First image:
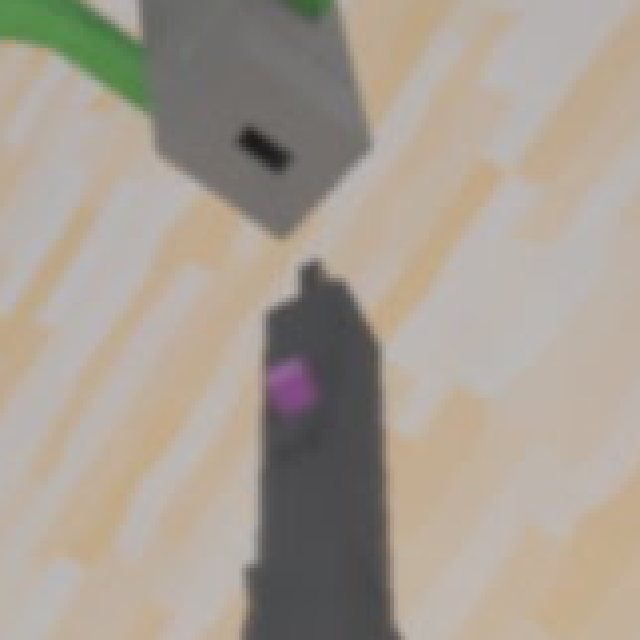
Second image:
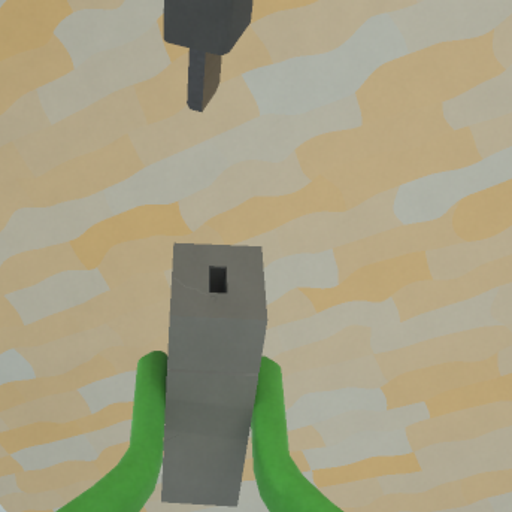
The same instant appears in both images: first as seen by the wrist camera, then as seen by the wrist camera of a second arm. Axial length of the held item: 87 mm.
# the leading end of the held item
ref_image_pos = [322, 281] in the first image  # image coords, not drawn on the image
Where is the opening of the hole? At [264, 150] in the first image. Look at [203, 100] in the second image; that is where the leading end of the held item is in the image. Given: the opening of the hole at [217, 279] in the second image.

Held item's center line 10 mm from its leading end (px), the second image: [208, 11]
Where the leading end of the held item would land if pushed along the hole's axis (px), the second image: [190, 278]
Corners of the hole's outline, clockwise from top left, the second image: [210, 266], [225, 267], [226, 292], [210, 291]
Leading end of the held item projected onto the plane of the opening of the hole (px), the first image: [290, 121]
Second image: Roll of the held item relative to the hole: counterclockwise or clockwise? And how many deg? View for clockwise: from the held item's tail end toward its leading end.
Clockwise, 22°
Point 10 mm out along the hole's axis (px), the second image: [224, 213]
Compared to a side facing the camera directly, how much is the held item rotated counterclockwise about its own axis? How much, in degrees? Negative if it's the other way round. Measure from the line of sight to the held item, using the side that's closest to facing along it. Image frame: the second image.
-20
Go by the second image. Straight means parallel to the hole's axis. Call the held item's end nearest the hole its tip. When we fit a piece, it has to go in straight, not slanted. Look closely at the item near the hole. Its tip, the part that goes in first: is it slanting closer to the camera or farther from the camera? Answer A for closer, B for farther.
B
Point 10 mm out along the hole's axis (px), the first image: [275, 213]
